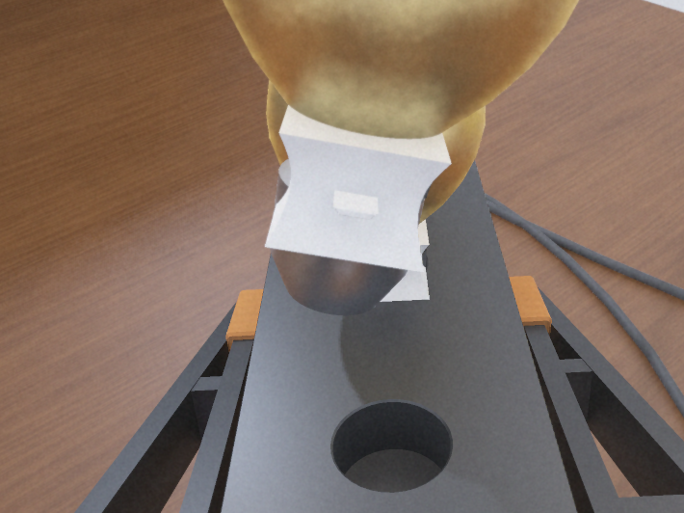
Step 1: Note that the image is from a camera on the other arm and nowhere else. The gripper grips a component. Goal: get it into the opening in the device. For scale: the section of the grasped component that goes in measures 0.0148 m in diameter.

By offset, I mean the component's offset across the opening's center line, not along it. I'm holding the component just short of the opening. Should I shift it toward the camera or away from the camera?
I should shift it toward the camera.
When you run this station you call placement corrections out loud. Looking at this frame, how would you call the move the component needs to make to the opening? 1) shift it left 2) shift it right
2
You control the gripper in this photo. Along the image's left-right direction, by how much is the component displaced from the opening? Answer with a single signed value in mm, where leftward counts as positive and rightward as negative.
+5.4 mm
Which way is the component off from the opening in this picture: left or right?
left
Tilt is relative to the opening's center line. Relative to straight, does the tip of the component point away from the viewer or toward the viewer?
toward
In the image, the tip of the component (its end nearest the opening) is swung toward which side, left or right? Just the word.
left
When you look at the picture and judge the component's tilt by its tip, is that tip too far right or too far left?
The tip is too far left.
